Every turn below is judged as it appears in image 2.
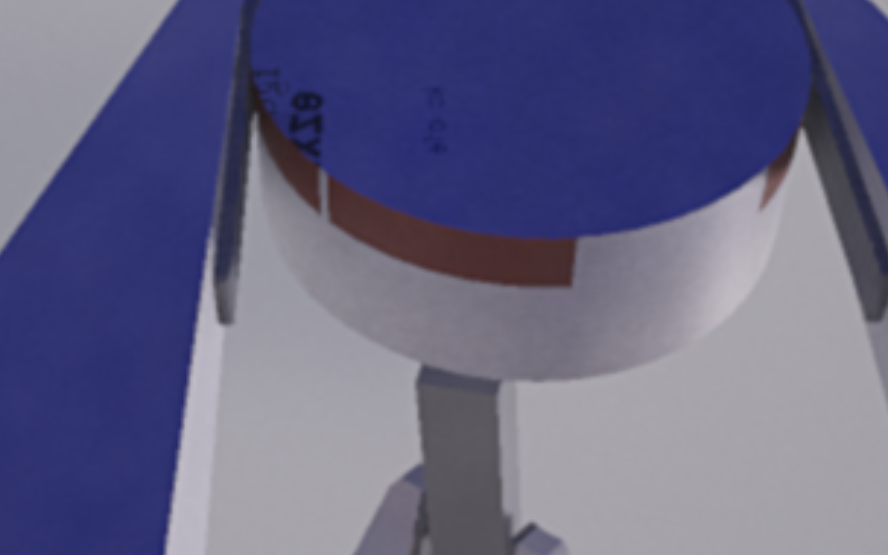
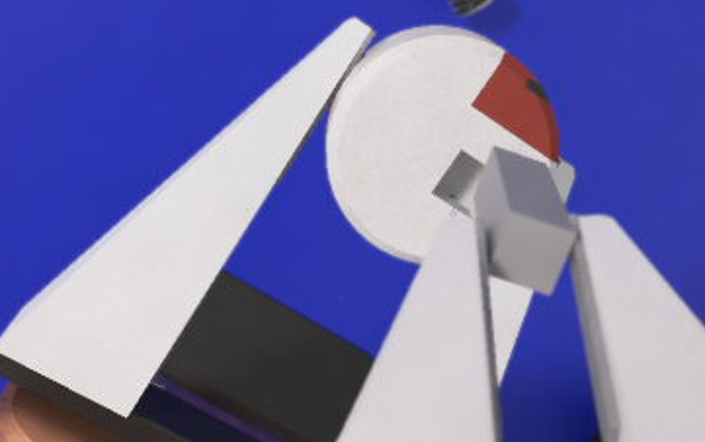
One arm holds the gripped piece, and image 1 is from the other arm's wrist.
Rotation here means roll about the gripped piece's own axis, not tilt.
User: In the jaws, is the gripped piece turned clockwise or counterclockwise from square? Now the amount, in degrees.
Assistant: 21° clockwise

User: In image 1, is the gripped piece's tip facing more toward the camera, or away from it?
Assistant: Toward
